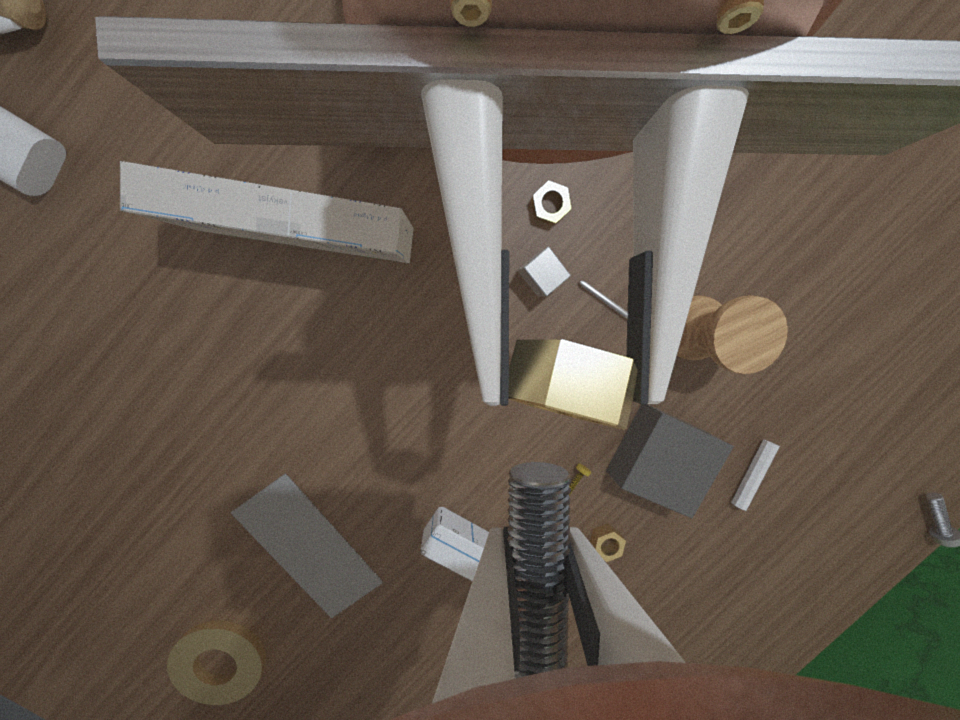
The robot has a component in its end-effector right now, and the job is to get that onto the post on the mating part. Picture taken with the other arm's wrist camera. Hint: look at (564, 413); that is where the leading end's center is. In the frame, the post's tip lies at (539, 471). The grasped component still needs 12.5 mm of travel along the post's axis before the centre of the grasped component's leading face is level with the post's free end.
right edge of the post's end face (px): (570, 473)
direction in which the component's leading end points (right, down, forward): [-0.26, 0.96, -0.11]
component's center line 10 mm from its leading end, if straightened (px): (564, 355)
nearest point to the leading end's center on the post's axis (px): (539, 406)
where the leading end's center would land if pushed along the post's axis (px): (562, 485)
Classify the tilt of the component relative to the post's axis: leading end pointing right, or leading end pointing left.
left
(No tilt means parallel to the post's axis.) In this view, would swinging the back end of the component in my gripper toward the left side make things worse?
No
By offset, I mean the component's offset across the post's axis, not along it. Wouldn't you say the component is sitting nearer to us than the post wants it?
Yes
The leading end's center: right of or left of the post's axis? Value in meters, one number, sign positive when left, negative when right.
-0.0043
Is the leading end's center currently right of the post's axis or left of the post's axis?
right
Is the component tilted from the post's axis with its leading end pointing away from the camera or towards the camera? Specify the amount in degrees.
towards, 13.1 degrees
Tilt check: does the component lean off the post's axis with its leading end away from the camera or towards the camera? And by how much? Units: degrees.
towards, 13.1 degrees
